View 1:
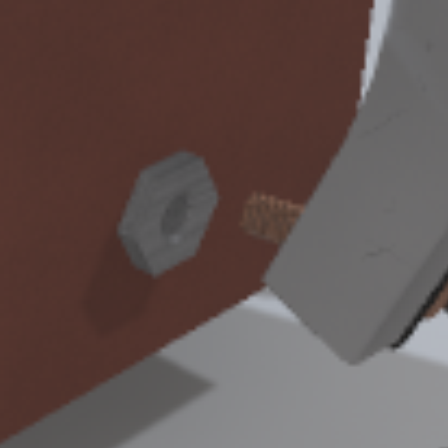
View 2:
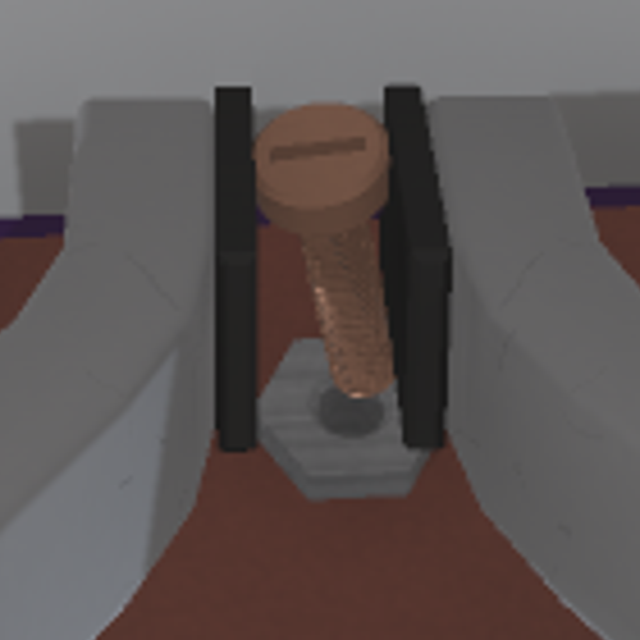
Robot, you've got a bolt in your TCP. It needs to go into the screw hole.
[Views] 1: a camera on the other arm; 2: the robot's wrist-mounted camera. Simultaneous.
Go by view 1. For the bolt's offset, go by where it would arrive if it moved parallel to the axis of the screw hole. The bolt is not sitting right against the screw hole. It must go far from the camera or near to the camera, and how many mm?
Far from the camera, by 2.4 mm.

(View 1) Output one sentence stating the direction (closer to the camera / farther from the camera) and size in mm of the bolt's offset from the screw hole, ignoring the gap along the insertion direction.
The bolt is 2.4 mm closer to the camera.

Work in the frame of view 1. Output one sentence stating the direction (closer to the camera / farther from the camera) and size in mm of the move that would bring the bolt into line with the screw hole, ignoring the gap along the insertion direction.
Move it 2.4 mm farther from the camera.

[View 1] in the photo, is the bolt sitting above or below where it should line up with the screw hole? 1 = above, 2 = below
1

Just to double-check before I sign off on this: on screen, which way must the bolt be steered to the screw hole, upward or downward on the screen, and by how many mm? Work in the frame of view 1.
Downward, 3.3 mm

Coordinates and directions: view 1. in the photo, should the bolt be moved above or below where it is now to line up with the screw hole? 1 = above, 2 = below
2

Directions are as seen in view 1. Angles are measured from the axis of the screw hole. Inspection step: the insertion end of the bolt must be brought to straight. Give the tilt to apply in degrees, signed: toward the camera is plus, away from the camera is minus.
-8°

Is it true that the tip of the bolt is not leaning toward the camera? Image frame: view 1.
No
